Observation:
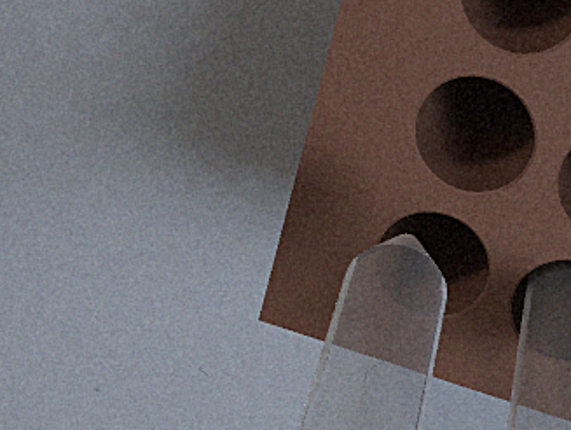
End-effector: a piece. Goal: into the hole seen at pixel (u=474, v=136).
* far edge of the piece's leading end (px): (404, 254)
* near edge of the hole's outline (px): (491, 80)
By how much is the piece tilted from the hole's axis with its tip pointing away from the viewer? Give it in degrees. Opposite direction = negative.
-5
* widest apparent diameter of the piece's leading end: 25 px
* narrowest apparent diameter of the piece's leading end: 21 px
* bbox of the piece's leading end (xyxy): [394, 233, 419, 255]
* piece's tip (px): (407, 244)
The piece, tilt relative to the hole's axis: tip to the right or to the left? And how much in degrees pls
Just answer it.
2 deg left
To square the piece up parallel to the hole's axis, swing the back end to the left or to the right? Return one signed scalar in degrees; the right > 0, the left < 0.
-2
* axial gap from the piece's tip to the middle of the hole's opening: 16.5 mm
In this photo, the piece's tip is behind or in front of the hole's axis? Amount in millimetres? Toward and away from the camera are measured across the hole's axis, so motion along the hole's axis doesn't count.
10.8 mm behind
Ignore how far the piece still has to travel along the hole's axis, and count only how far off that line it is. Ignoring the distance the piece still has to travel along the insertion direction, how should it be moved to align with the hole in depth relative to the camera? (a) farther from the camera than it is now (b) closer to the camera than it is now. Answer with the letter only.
b
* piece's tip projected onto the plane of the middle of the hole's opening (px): (422, 196)
